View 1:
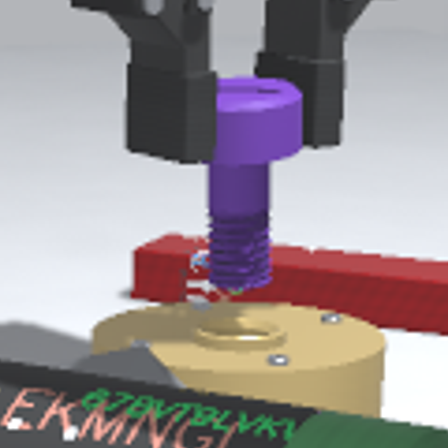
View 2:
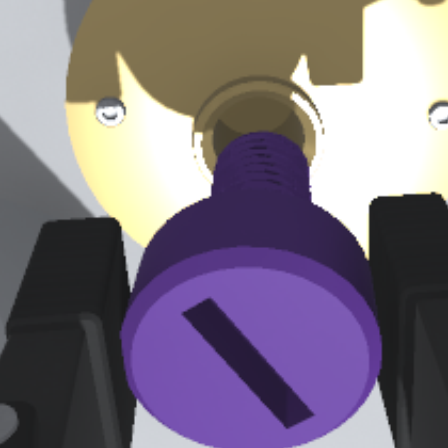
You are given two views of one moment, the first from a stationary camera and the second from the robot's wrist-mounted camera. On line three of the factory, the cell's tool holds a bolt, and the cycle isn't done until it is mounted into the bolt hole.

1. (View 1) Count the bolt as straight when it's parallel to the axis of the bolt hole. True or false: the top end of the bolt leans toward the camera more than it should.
True
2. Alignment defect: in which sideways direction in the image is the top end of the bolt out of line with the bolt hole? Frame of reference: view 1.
Left
